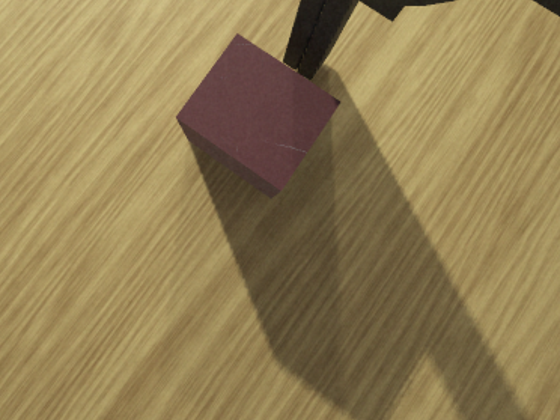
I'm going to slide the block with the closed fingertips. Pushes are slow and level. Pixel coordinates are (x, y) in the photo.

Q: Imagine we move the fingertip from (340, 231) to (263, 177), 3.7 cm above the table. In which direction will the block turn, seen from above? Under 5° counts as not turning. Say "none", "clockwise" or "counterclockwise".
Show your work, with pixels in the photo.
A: In the photo, it goes mostly left.
The center of mass is at (255, 123). Projected to the push's height, it's at (257, 116).
The push's line passes below the center of mass.
Pushing left, below the center of mass, turns it clockwise.
Answer: clockwise
